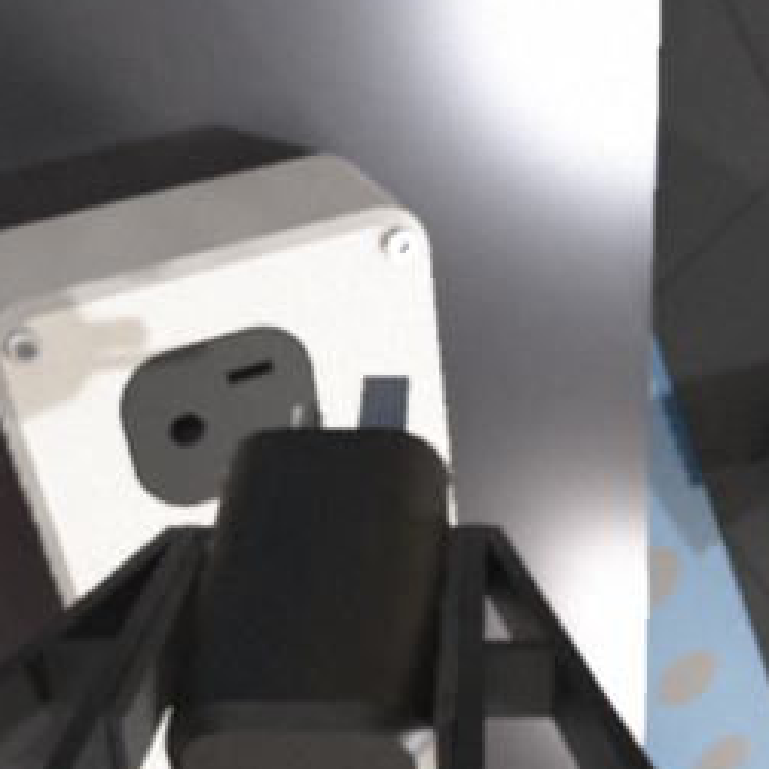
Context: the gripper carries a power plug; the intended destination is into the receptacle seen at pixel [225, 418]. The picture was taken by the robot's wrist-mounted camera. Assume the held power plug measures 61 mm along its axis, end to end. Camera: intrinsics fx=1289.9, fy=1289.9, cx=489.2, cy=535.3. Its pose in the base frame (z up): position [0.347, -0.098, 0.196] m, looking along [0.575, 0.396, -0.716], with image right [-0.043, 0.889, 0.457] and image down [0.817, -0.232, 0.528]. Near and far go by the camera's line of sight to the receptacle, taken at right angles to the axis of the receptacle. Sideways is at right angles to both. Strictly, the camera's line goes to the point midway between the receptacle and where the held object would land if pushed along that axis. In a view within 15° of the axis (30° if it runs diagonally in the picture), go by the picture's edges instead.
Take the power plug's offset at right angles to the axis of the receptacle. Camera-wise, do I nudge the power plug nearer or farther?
farther
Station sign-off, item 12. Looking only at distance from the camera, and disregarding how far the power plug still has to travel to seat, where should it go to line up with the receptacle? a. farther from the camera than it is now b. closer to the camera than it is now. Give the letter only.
a
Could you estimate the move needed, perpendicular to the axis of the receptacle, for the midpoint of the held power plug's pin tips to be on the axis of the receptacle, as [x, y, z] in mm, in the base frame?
[11.0, -10.6, 0.0]
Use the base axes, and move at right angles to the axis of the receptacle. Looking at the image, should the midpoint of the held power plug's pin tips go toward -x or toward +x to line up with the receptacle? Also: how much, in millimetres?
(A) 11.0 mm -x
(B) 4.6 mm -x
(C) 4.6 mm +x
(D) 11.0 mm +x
D
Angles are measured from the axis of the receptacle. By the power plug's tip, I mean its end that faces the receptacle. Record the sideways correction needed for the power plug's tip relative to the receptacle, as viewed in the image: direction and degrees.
Left, 27°
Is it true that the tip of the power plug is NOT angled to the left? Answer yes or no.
yes
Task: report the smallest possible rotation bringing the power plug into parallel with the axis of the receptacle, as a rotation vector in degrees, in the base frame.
[-27, -8, 0]
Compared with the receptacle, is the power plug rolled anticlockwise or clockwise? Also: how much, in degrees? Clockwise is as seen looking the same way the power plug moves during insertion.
Clockwise, 2°
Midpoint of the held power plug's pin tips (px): (351, 416)
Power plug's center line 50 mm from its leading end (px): (315, 705)
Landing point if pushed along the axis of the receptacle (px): (289, 340)
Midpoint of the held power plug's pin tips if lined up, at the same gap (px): (280, 501)
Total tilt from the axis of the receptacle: 28°
